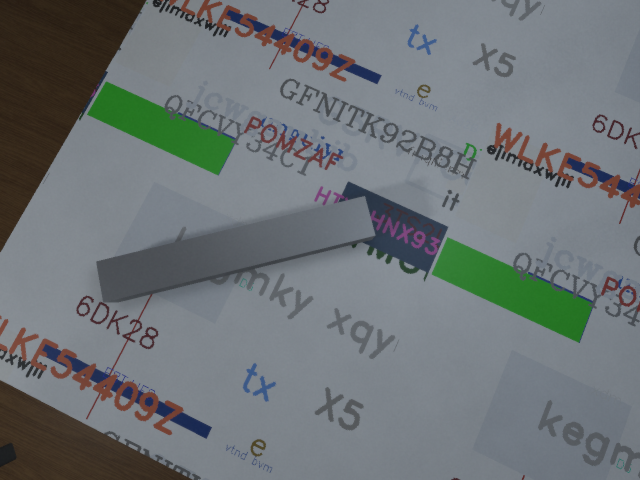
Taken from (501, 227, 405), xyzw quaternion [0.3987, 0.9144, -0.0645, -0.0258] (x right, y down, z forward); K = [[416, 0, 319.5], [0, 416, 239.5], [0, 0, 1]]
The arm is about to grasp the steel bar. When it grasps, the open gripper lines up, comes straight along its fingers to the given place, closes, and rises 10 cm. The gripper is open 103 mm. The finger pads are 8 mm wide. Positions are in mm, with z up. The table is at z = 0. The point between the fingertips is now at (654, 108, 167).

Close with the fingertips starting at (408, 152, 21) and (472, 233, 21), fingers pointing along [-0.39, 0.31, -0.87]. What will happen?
It swings in the fingers, since they grip too far from its center of mass.
